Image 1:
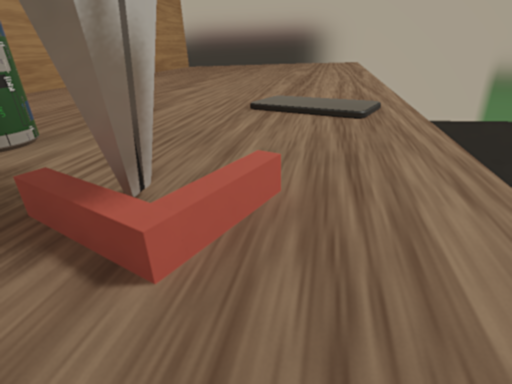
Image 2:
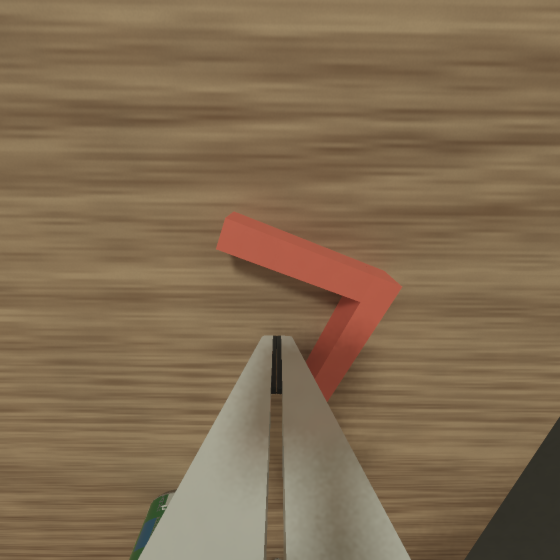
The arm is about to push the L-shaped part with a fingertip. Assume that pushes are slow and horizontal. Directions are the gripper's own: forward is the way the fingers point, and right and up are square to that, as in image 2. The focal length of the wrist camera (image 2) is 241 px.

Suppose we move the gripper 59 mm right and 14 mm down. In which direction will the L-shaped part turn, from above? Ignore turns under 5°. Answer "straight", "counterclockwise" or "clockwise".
counterclockwise

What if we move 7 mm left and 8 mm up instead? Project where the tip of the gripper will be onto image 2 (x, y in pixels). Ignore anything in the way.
[265, 327]

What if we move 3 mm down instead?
[276, 341]
